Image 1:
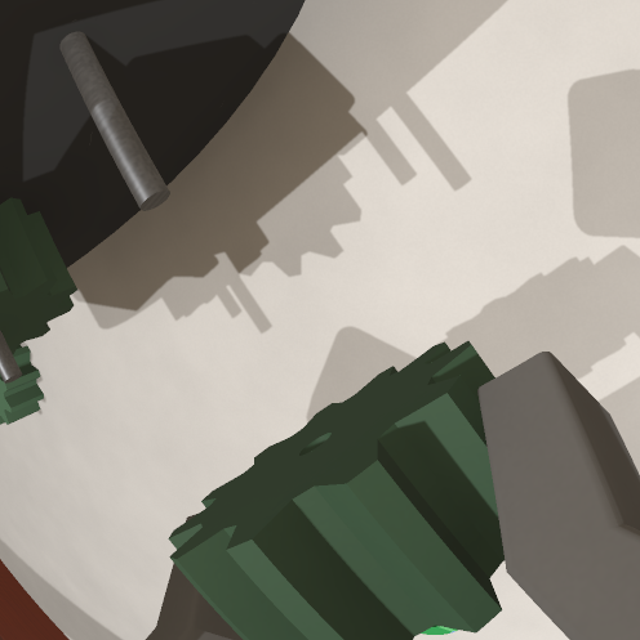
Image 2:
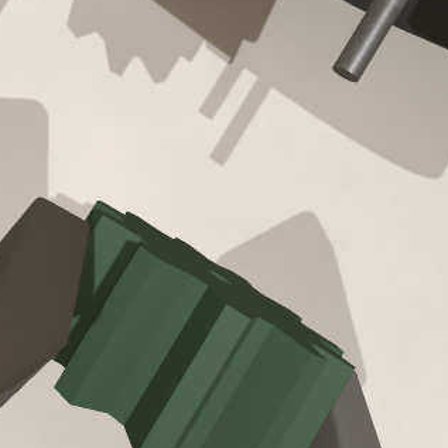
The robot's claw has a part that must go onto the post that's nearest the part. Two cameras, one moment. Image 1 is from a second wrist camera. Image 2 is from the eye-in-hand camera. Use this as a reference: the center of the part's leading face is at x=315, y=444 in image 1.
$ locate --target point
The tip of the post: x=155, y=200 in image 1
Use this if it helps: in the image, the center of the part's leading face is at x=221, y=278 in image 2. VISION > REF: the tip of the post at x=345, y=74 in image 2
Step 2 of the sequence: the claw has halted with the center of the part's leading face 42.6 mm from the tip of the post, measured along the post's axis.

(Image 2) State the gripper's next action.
It's lined up and straight, so guide it straight on.
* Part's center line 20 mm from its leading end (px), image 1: x=395, y=544
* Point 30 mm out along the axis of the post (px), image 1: x=263, y=372
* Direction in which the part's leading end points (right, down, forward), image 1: [-0.58, -0.81, 0.13]
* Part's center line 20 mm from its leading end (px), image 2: x=162, y=376
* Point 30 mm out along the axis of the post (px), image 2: x=258, y=216
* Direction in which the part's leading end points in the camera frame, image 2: [0.52, -0.85, 0.05]
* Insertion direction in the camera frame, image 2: [0.53, -0.85, 0.05]
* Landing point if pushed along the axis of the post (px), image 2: x=345, y=74
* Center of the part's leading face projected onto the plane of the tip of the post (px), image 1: x=155, y=200
